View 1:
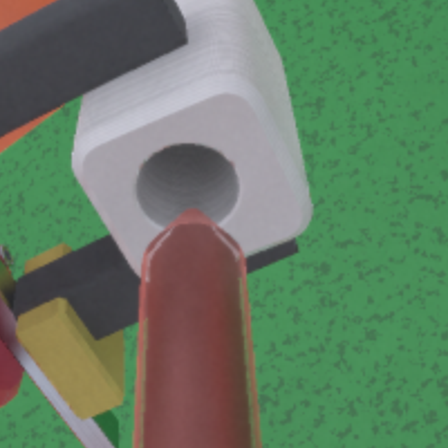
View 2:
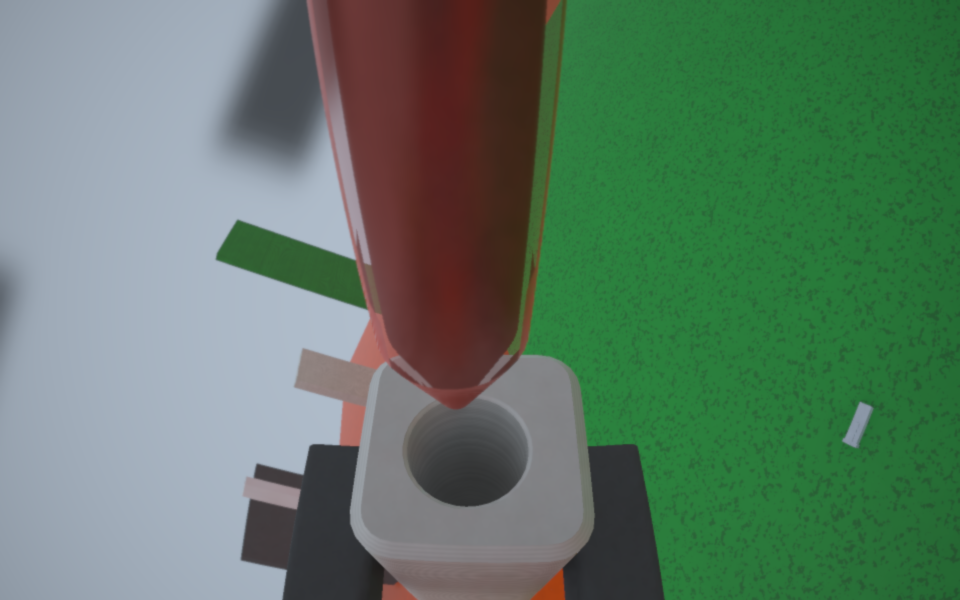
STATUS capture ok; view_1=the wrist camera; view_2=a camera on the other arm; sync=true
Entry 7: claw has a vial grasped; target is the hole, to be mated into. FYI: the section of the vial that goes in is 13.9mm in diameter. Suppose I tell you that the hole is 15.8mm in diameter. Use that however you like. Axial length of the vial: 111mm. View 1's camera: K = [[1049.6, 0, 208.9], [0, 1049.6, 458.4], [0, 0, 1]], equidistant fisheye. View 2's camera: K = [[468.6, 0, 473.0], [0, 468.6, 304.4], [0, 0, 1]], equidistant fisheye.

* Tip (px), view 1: (192, 218)
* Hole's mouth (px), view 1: (187, 190)
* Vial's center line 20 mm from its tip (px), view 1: (194, 300)
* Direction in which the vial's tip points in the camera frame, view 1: [-0.02, -0.70, 0.71]
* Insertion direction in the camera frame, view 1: [-0.02, -0.70, 0.71]
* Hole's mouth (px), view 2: (467, 447)
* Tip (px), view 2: (456, 395)
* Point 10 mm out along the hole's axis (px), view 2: (466, 410)
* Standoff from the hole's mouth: 10.9 mm
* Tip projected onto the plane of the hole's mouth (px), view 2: (458, 438)
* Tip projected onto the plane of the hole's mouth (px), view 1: (191, 181)
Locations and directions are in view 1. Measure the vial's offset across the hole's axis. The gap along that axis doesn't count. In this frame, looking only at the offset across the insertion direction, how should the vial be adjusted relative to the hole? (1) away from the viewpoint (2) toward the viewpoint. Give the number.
1
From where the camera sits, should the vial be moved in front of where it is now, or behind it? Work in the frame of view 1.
behind
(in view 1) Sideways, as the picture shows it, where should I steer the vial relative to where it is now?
Further left
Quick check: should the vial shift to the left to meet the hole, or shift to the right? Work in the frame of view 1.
It should shift to the left.
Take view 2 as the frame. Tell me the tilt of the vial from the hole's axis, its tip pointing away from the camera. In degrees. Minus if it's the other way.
0
